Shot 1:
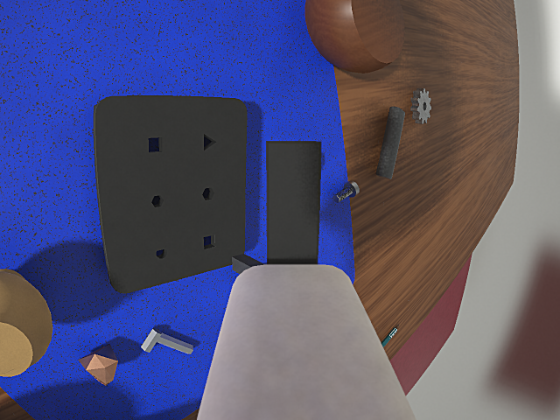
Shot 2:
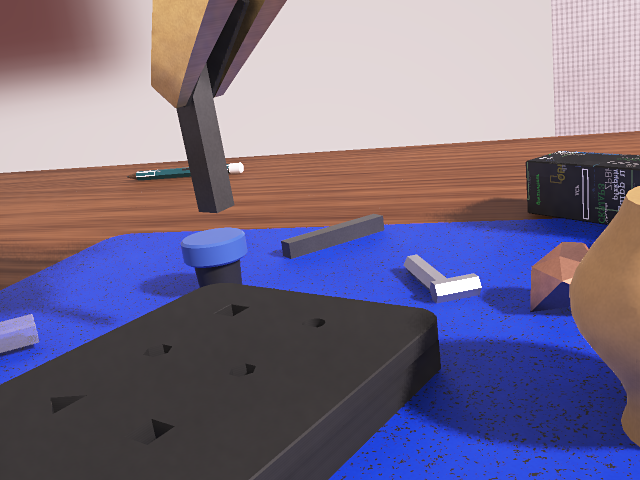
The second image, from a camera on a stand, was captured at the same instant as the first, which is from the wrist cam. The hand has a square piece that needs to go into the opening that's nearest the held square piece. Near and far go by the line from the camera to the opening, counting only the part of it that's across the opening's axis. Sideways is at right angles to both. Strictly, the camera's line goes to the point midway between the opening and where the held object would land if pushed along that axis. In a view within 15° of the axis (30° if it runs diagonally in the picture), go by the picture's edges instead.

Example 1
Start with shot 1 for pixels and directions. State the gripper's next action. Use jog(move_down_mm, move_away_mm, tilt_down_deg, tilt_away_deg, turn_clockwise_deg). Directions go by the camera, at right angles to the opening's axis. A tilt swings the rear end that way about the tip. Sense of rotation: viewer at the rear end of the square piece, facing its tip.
jog(-0.9, 0.2, 2, 3, 0)
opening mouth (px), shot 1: (209, 242)
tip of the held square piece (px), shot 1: (238, 261)
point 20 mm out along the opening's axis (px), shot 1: (226, 252)
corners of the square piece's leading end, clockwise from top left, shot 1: (231, 256), (243, 253), (244, 266), (232, 269)
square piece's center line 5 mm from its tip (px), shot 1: (243, 264)
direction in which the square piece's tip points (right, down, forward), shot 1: [-0.64, -0.18, 0.75]
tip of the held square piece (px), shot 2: (216, 208)
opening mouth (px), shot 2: (231, 310)
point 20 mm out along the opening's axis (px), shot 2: (221, 250)
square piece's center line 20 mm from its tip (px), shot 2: (203, 144)
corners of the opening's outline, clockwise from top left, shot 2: (214, 313), (231, 304), (249, 306), (232, 316)
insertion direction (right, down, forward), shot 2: [0.13, 0.95, 0.28]
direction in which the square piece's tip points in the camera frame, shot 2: [0.15, 0.93, 0.33]
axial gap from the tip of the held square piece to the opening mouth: 33.4 mm
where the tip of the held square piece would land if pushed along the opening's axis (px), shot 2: (234, 309)
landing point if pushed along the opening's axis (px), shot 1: (208, 243)
